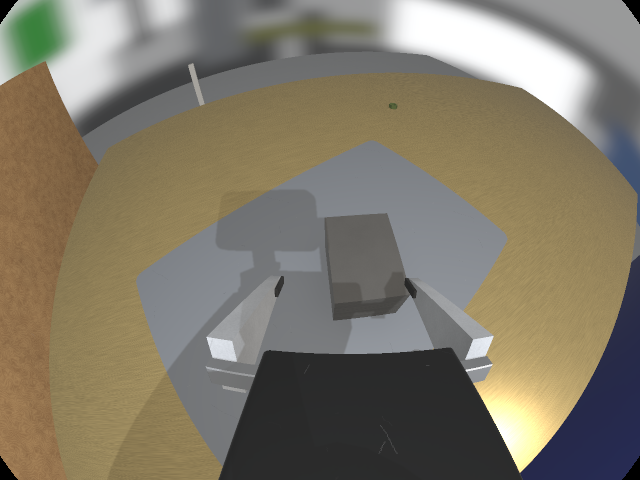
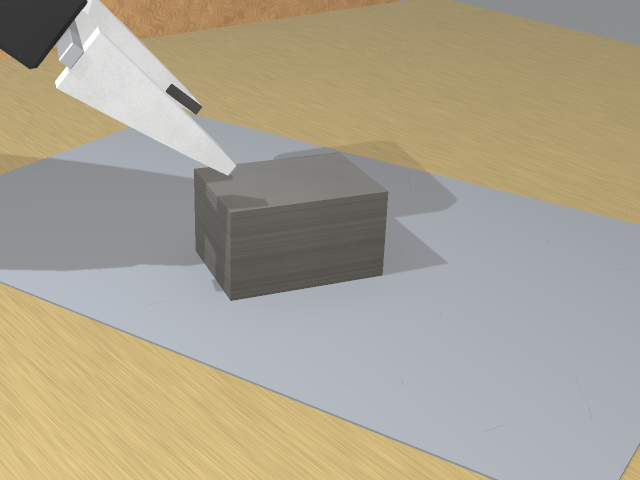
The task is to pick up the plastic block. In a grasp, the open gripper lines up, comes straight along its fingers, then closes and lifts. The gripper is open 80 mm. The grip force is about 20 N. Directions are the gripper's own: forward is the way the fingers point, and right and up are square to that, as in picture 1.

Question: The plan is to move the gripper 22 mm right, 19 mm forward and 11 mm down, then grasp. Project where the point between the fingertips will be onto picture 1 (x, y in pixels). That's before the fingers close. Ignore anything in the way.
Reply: (372, 284)

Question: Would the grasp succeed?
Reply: Yes.
